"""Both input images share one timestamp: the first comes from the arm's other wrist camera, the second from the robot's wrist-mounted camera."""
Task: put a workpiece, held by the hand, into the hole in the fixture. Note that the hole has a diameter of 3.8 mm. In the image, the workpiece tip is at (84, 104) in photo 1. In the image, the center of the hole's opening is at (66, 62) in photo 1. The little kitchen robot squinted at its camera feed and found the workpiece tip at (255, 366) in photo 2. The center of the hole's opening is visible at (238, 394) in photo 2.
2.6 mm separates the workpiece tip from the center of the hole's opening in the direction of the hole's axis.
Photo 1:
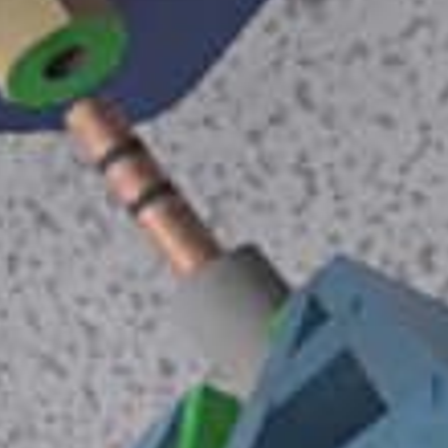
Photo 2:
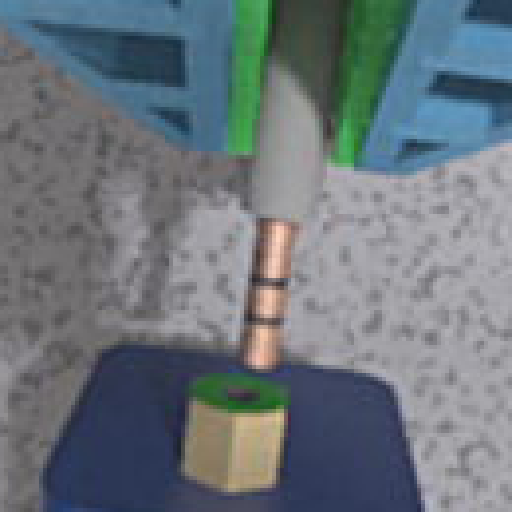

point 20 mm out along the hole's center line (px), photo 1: (243, 308)
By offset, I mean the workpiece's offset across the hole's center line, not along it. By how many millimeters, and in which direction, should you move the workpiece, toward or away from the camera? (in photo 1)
1 mm toward the camera
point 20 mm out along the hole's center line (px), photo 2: (265, 176)
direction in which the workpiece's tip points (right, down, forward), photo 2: [-0.15, 0.98, 0.13]
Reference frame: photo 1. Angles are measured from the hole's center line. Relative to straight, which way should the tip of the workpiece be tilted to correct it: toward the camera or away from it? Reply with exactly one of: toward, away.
away
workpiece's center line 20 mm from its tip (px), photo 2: (289, 145)
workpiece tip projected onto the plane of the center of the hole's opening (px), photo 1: (64, 74)
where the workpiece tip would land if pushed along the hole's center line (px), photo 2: (252, 392)
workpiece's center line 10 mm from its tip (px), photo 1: (171, 224)
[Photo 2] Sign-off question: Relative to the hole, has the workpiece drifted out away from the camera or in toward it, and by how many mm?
Out away from the camera, 1 mm
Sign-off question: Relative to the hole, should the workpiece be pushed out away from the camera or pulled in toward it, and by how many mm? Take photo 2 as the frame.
In toward the camera, 1 mm
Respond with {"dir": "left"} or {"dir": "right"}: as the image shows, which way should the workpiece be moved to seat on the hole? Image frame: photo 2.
{"dir": "left"}
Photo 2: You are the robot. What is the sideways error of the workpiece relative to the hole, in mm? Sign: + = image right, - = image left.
+1 mm
